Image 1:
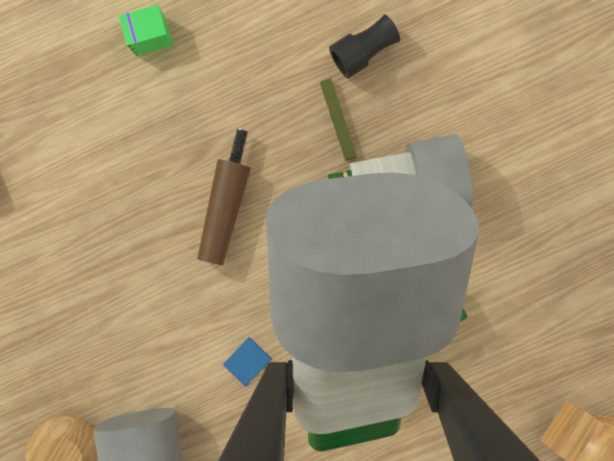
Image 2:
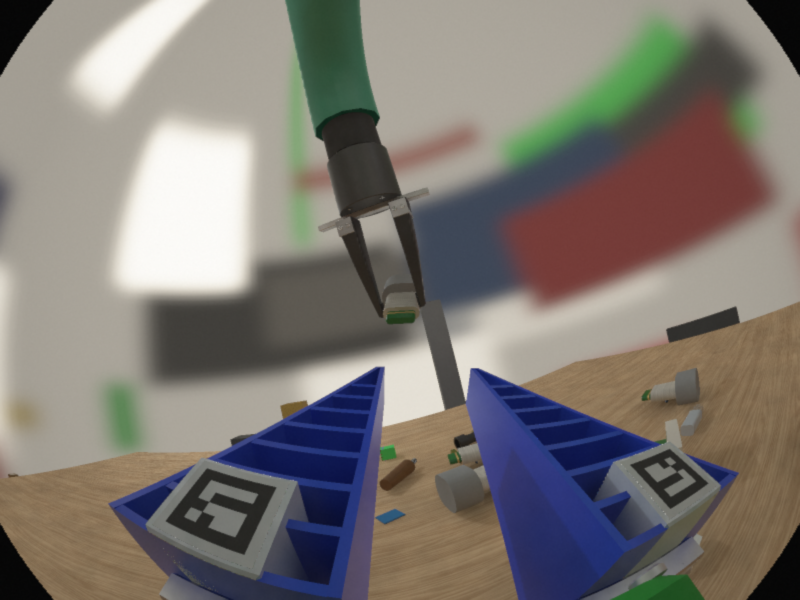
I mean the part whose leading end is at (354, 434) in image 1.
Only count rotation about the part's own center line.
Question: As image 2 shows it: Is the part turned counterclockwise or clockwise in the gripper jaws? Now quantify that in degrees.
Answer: Clockwise, 14°
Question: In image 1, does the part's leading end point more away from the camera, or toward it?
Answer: Away
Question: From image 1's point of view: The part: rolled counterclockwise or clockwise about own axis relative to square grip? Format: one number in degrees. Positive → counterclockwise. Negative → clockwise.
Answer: 14
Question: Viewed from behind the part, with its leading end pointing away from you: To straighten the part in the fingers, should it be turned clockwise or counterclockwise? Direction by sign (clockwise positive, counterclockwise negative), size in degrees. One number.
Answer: 14
